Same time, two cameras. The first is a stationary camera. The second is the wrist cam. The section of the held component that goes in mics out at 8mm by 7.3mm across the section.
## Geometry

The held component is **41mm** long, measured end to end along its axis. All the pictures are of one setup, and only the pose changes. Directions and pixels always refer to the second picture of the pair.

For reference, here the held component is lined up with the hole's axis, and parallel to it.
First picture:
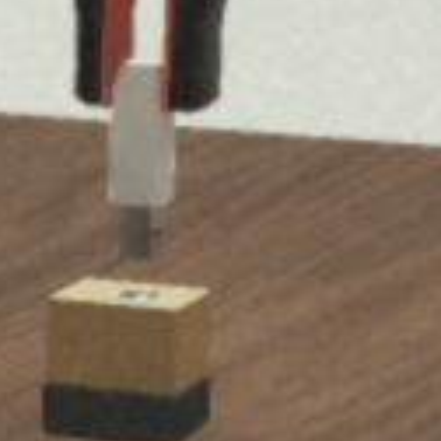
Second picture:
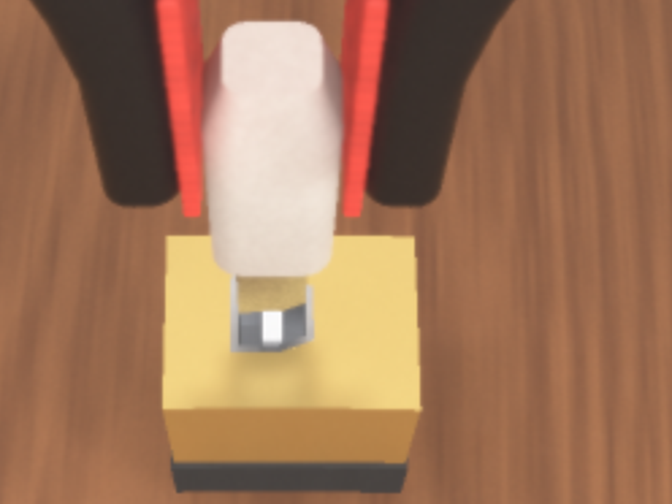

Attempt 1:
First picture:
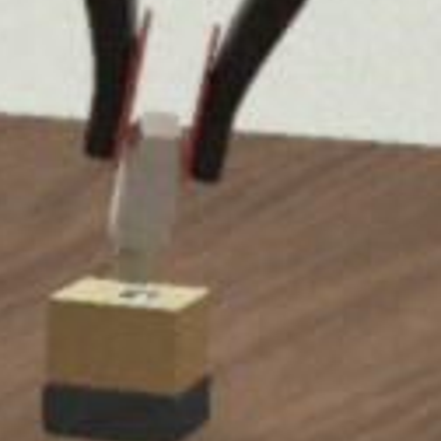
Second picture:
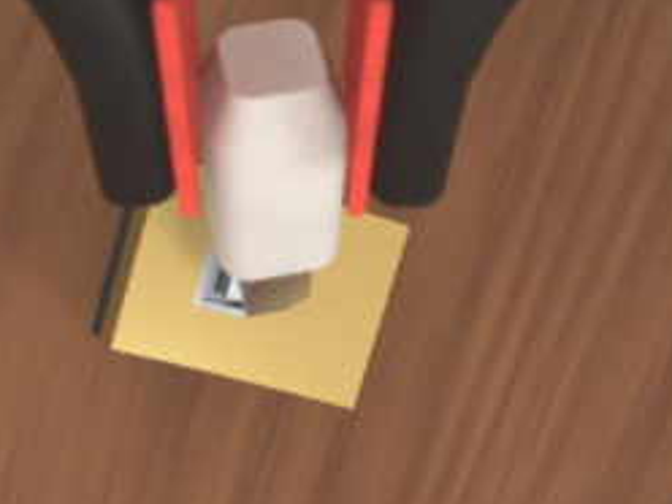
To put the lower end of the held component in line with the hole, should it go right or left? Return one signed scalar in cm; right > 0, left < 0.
-0.22
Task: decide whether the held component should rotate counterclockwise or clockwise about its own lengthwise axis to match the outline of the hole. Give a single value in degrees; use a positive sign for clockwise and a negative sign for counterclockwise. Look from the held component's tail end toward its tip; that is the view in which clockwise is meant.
25
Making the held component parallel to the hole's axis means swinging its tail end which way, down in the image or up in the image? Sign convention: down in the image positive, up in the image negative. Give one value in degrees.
31
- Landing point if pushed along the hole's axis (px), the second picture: [264, 279]

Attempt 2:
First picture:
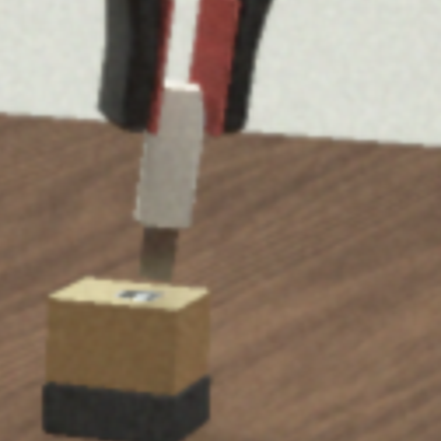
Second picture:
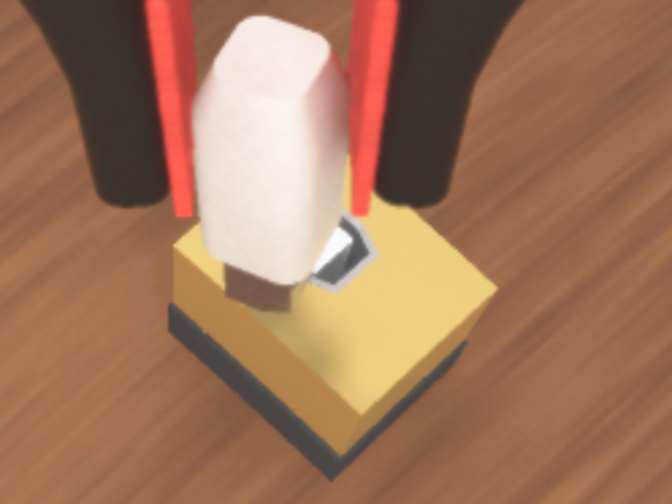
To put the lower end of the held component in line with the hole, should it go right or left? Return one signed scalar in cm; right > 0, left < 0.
0.51
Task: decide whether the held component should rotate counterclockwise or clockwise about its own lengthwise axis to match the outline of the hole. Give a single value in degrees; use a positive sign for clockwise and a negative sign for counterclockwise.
18
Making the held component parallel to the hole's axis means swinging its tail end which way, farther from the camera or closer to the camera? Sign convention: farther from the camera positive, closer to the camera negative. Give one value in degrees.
-4
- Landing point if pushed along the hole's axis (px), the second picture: [270, 290]

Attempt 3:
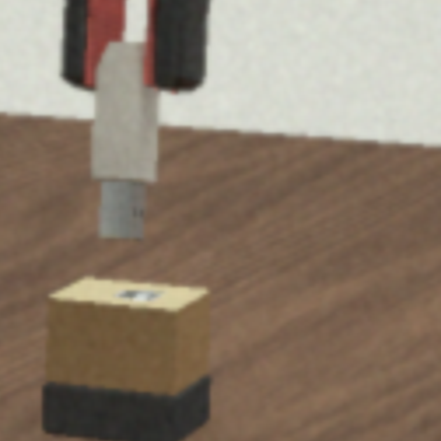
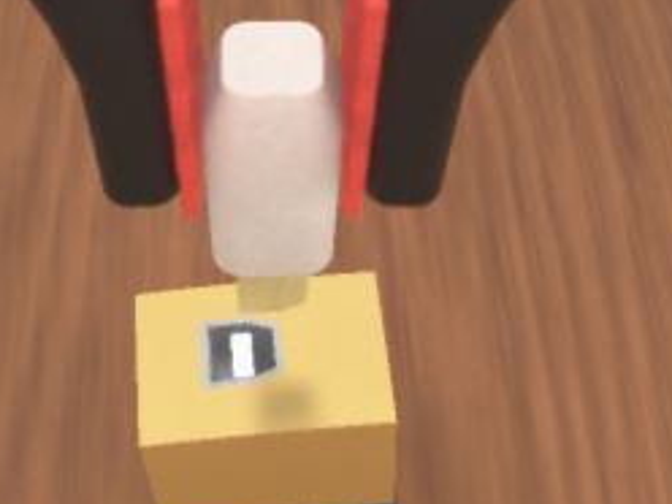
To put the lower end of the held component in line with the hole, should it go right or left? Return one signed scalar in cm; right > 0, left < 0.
-0.44
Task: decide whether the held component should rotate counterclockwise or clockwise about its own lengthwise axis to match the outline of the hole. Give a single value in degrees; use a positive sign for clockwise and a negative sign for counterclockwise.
-4
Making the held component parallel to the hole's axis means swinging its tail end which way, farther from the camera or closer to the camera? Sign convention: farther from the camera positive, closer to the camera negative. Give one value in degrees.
13
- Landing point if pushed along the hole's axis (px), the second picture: [278, 344]
